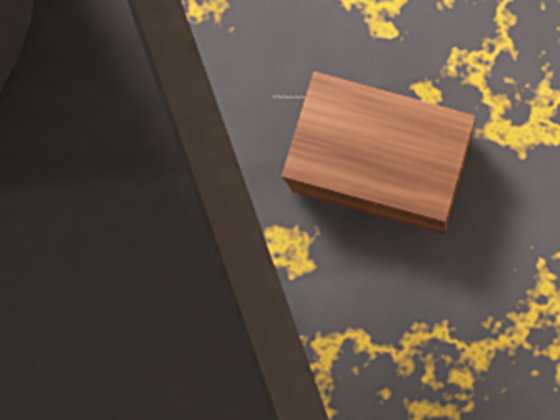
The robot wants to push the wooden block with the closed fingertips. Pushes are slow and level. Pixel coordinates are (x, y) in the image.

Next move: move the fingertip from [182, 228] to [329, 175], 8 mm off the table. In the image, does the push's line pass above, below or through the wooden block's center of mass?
Through it

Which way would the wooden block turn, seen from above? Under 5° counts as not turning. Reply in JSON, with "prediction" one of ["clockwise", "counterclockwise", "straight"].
{"prediction": "straight"}
